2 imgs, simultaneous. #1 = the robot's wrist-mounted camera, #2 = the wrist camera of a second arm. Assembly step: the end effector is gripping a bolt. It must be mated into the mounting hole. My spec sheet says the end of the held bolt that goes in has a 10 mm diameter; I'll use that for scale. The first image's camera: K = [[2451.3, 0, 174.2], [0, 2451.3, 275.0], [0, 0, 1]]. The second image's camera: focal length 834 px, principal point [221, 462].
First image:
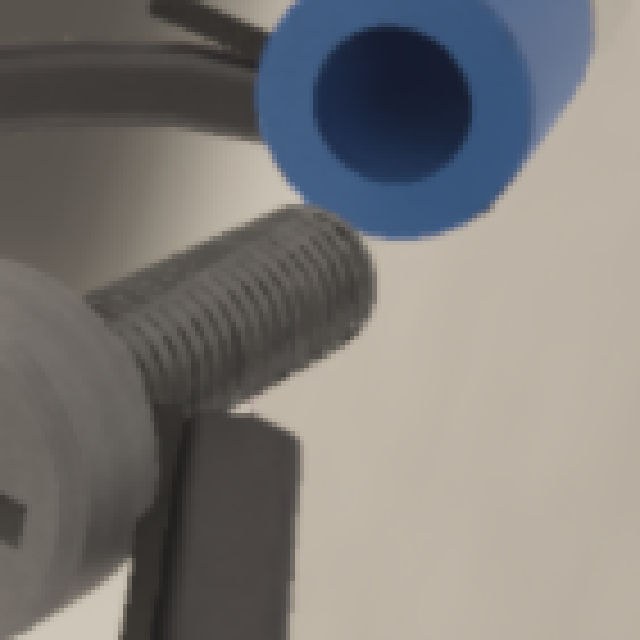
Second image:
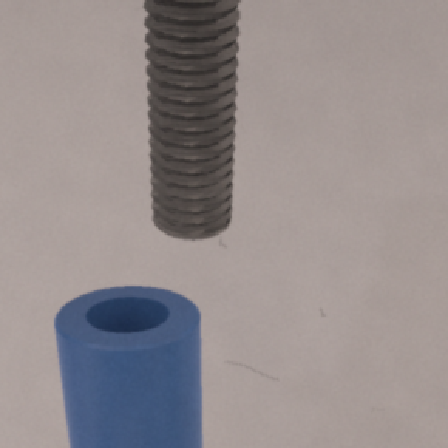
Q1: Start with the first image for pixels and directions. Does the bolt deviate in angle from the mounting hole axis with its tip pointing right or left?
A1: right
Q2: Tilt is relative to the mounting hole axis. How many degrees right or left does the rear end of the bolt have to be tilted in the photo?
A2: 13° right.
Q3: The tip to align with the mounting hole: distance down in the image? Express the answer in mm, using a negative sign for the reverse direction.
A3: -8.5
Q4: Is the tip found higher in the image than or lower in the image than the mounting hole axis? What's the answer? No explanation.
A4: lower
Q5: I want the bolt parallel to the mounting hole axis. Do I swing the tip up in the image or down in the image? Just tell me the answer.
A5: up
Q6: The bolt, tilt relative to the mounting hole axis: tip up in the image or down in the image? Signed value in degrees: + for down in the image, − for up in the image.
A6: 2
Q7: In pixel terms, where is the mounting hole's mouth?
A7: [391, 105]
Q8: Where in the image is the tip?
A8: [312, 277]
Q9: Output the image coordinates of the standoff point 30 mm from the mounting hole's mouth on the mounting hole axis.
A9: [267, 229]
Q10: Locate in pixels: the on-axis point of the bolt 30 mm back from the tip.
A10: [51, 408]
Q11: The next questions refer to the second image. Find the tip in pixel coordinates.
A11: [192, 219]
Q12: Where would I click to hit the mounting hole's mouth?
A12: [127, 314]
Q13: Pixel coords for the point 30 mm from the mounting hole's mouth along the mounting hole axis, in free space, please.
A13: [109, 63]
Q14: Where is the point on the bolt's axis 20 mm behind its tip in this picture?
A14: [192, 50]
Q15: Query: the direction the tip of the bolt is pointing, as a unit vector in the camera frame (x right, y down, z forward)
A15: [-0.03, 0.67, 0.74]
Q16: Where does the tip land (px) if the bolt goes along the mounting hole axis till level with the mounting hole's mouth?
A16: [194, 313]
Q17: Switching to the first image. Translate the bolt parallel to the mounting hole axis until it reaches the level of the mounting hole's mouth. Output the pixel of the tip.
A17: [359, 223]
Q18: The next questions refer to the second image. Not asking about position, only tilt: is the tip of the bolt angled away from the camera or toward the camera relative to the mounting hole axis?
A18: away
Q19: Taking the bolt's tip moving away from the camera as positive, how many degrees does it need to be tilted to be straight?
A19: -13°
